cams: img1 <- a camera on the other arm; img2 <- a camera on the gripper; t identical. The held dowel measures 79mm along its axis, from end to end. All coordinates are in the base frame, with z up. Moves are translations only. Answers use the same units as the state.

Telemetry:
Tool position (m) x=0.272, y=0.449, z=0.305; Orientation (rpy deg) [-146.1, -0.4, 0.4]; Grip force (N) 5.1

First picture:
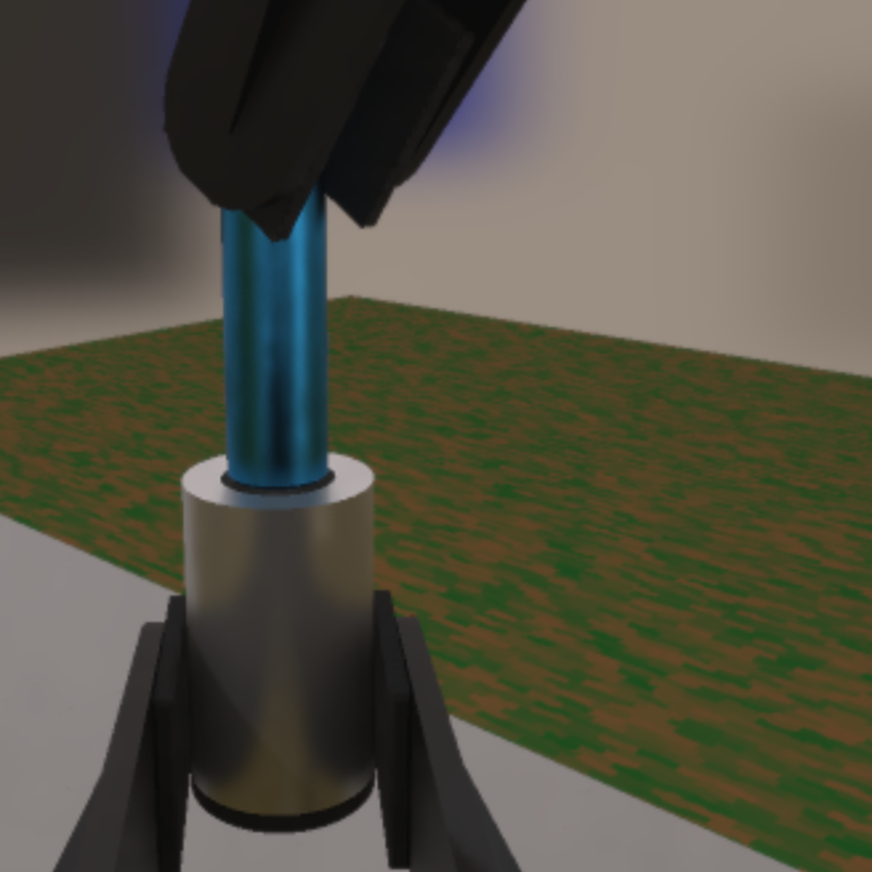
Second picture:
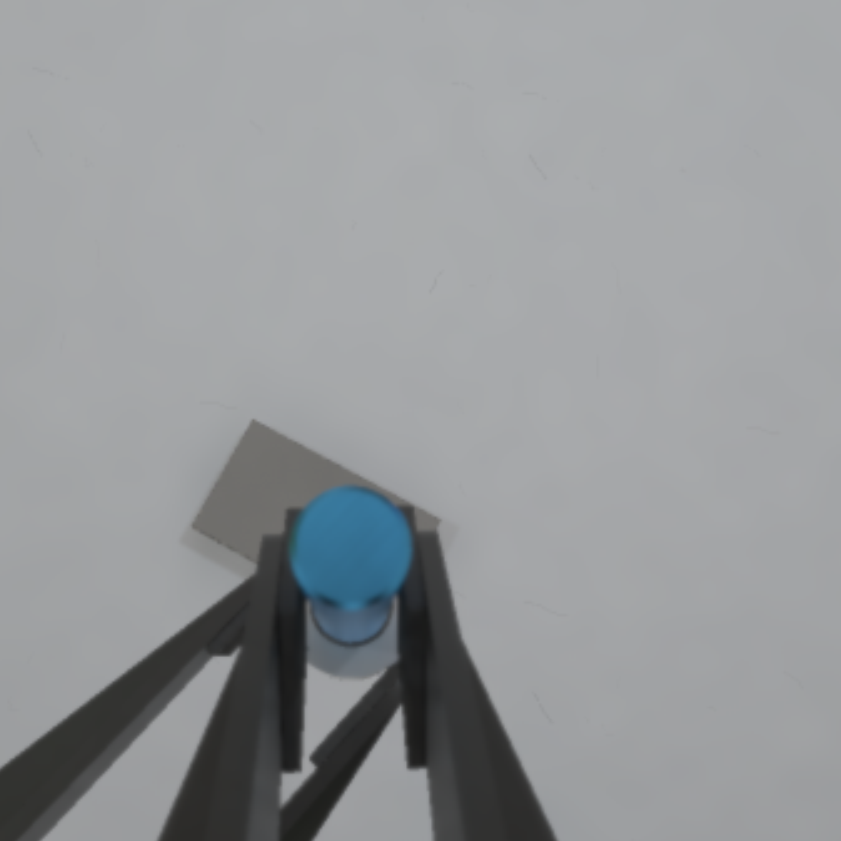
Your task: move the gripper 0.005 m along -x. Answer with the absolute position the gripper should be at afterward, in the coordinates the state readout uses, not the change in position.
x=0.267, y=0.449, z=0.305
